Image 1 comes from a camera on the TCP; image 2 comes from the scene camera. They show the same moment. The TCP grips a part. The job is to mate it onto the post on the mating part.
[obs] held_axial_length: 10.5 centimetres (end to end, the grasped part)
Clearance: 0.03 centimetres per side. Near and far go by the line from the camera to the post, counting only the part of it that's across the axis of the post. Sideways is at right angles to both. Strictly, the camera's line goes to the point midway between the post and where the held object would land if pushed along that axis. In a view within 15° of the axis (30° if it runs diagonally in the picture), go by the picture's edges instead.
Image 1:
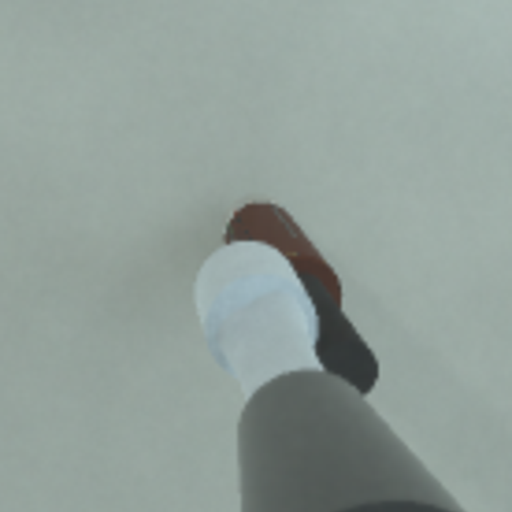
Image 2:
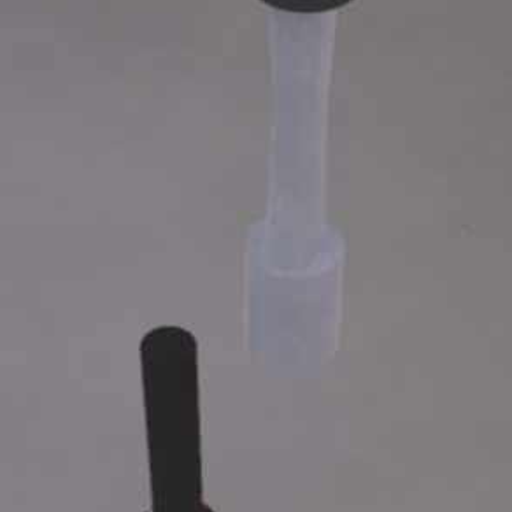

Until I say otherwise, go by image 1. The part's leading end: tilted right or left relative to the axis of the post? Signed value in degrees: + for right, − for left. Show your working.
Leading end at [246, 291]
50 mm back along its center line: [292, 404]
If it were straight, that would be at [302, 398]
The difference has a component of 11.0 px left
At about 9.9 px/mm, that's 11.0 / 9.9 = 1.1 mm
Its rear end leans asin(1.1 / 50) = 1° that way, so its leading end points right
Answer: 1
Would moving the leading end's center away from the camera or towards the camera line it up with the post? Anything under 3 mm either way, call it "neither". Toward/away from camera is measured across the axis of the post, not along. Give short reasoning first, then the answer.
Image 1: leading end at [246, 291], post at [347, 371]
Image 2: leading end at [291, 344], post at [168, 346]
Let g be the gap along the axis, d the offset away from image 1's camera, and s the offset to the right in image 1
s ≈ -6.1 mm
In image 1 it looks -15.7 mm out along the axis: 0.31 g + 0.95 d + 0.04 s = -15.7
In image 2 it looks -0.7 mm out along the axis: 0.68 g + 0.33 d - 0.65 s = -0.7
Solving: g = 1.2 mm, d = -16.7 mm
Answer: away
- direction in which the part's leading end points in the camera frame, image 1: [-0.21, -0.10, 0.97]
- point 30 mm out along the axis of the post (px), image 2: [159, 190]
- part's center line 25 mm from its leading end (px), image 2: [296, 212]
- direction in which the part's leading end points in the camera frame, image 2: [0.00, 0.66, 0.75]
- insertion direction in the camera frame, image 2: [0.01, 0.64, 0.76]
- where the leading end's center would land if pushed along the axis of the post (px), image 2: [290, 350]
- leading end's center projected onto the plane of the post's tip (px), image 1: [245, 289]
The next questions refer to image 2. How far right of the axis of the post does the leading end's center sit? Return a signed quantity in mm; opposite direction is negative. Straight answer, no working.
17.7
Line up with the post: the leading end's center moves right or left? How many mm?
17.7 mm left
